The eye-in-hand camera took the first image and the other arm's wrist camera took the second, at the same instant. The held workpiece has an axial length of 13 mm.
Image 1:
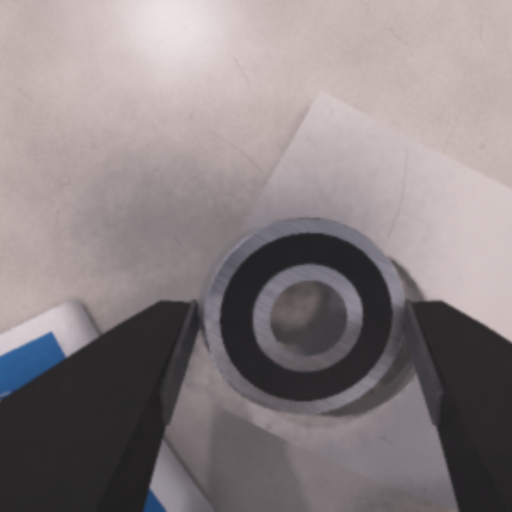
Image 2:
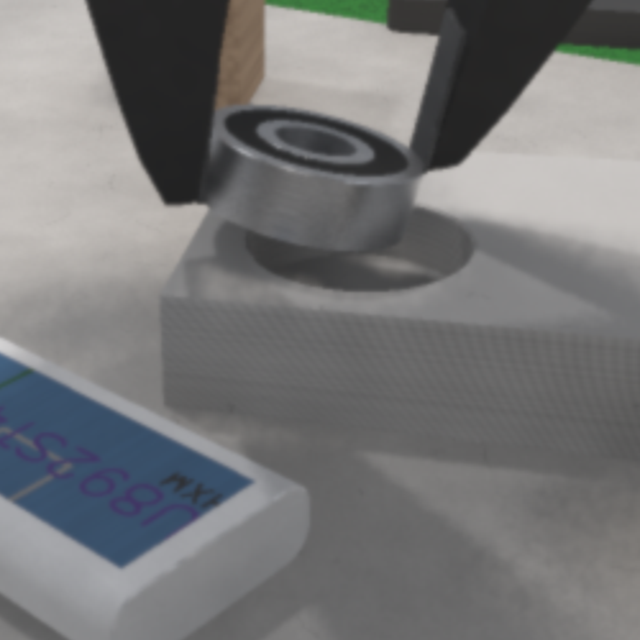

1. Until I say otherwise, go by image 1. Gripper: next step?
Tilt the held workpiece's tail end 14 deg left, pivoting on its leading end. Move the held workpiece 1.0 cm right and 0.6 cm down in the image. Then slide it straight in.

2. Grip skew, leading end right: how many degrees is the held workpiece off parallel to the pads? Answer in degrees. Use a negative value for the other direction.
-14
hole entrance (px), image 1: (338, 332)
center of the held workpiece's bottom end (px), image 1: (293, 310)
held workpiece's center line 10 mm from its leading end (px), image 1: (305, 316)
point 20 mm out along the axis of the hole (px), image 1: (345, 349)
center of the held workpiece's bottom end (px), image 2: (298, 205)
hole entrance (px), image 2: (359, 240)
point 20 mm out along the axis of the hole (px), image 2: (363, 139)
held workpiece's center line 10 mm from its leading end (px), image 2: (311, 156)
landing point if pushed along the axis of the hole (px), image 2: (298, 234)
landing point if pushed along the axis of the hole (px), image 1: (294, 307)
